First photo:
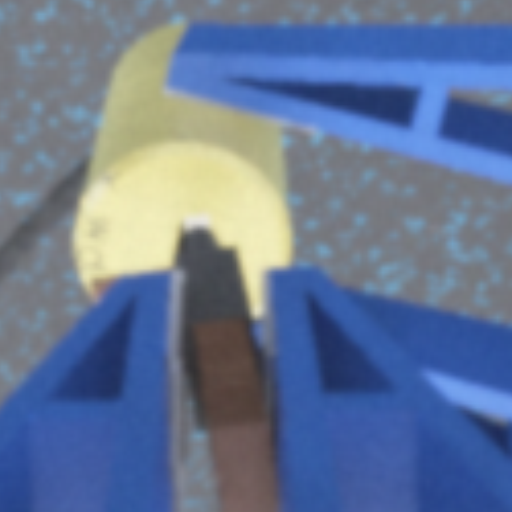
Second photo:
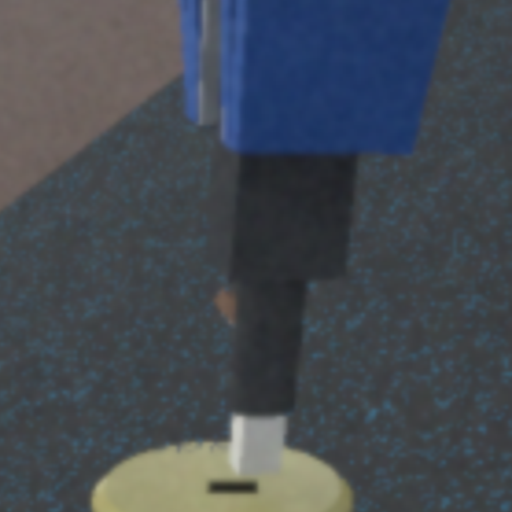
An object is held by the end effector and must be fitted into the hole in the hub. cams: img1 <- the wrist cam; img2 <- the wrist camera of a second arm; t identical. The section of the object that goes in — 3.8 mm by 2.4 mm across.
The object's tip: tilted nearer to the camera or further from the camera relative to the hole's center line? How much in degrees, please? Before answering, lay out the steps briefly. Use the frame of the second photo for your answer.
If it were straight, the object would be seen about 68° from end-on
It's seen about 64° from end-on
Its back end leans 68 - 64 = 4° nearer to the camera, so its tip points further from the camera
Answer: Further, 4 degrees
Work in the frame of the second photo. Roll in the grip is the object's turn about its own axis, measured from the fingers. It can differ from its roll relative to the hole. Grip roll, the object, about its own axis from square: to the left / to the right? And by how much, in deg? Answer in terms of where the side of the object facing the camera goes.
Right, 5 degrees
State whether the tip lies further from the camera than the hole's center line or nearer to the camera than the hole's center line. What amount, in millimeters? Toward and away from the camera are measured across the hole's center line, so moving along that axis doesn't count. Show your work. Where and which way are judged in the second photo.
The second photo: tip at (254, 468), hole at (232, 486)
The first photo: tip at (197, 233), hole at (190, 242)
Let g be the gap along the axis, d the offset away from the second photo's camera, and s the offset to the right in the second photo
s ≈ 1.9 mm
In the second photo it looks 1.6 mm out along the axis: 0.92 g + 0.39 d = 1.6
In the first photo it looks 0.7 mm across the axis (right is positive): -0.99 d + 0.17 s = 0.7
Solving: g = 1.9 mm, d = -0.4 mm
Answer: Nearer, 0.4 mm
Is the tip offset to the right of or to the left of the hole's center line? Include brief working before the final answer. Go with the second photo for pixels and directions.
Tip at (254, 468), hole at (232, 486)
Gap along the axis ≈ 1.9 mm
Pushed straight in, it lands at (254, 488)
Its miss has a component of 22.2 px to the right
Scale that way ≈ 11.68 px/mm
Offset = 22.2 / 11.68 = 1.9 mm
Answer: Right
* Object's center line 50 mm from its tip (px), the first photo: (243, 469)
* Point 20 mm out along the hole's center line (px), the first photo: (184, 330)
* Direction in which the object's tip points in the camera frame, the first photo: [-0.09, -0.20, 0.98]
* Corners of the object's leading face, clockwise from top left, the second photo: (229, 463), (270, 460), (280, 472), (238, 476)
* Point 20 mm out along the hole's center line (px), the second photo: (232, 259)
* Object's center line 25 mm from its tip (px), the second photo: (282, 181)
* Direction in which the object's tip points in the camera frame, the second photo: [-0.08, 0.91, 0.40]
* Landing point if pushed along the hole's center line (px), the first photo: (198, 226)
